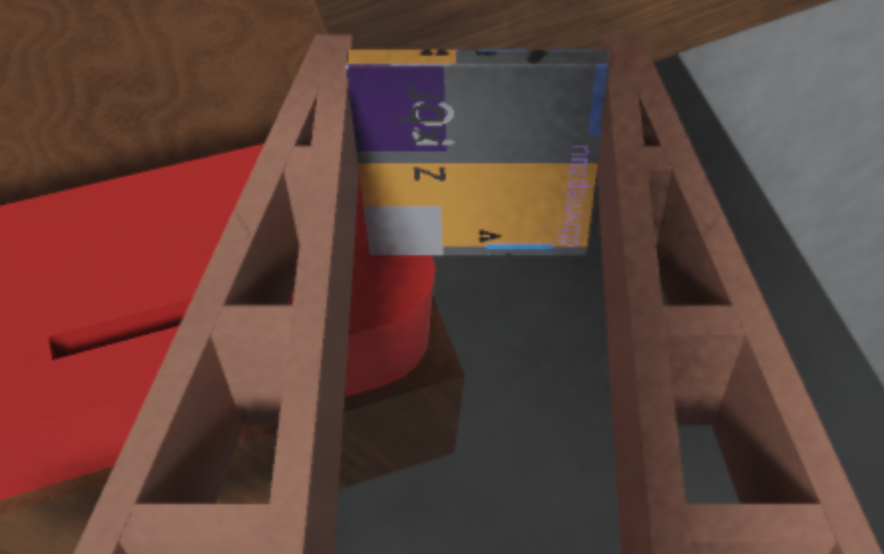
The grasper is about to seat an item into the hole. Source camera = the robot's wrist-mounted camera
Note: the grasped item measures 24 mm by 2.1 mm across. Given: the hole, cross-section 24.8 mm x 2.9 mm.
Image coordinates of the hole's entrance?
x=170, y=316
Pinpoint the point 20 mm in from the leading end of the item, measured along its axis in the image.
x=477, y=137
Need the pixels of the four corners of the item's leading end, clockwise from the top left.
x=371, y=239, x=584, y=239, x=585, y=255, x=370, y=255
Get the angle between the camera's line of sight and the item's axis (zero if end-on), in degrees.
33
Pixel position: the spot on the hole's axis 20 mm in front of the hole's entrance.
x=144, y=207
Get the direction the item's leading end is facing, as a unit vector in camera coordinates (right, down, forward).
[0.00, 0.60, 0.80]
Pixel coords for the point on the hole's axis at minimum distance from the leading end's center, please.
x=169, y=311
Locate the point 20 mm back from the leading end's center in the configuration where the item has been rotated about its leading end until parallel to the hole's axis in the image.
x=492, y=136
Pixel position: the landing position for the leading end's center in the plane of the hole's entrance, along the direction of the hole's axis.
x=477, y=253
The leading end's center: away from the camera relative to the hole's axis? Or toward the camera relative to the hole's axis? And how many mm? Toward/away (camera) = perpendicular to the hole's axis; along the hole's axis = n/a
6.1 mm away
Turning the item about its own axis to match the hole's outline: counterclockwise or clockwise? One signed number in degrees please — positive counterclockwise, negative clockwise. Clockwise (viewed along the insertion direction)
20
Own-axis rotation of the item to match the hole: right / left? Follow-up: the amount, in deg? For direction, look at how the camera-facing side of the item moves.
20° right
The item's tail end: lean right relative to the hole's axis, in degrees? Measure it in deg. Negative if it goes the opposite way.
-4
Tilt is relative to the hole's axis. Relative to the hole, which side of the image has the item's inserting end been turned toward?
Right
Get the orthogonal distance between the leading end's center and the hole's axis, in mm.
34.1
